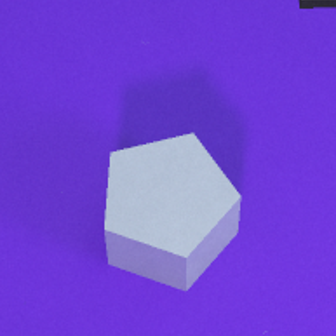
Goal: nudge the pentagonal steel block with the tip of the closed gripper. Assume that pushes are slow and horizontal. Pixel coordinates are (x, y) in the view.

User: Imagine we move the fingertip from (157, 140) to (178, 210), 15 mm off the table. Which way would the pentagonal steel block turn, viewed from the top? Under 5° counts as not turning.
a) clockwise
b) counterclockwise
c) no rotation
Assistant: a
